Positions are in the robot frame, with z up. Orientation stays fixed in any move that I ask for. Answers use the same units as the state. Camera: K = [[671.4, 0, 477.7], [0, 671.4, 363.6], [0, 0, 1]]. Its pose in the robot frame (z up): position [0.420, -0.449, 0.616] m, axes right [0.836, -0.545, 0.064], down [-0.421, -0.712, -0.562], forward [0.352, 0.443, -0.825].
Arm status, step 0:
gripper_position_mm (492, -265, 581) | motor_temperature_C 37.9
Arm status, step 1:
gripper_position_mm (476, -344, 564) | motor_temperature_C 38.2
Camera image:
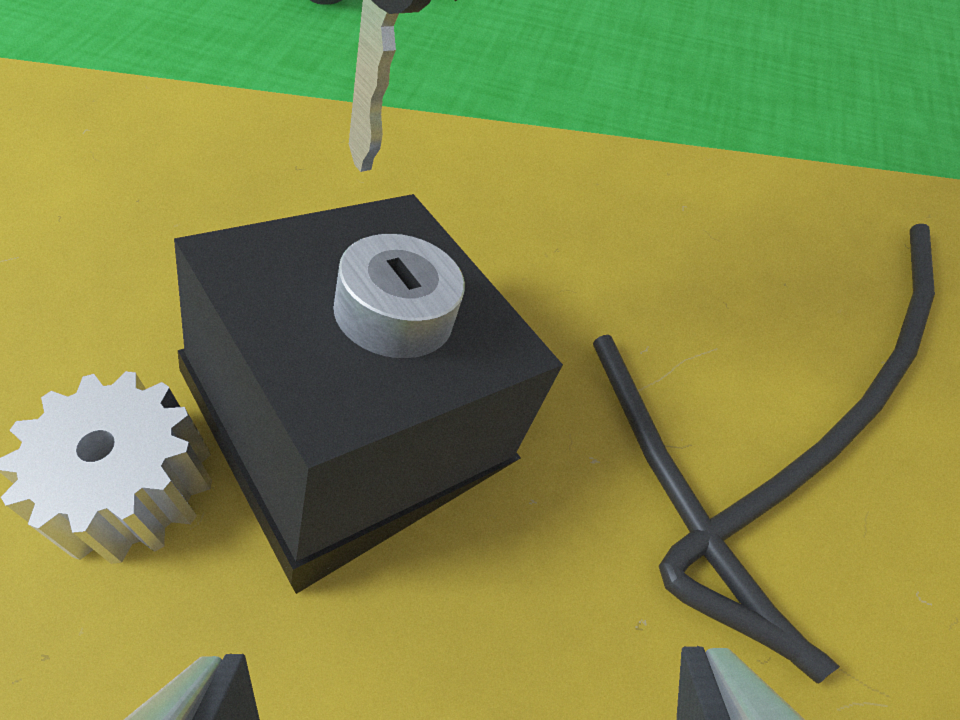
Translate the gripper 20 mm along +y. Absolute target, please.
(476, -324, 564)
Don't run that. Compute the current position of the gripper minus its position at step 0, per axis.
(-16, -79, -17)
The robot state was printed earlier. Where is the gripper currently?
(476, -344, 564)
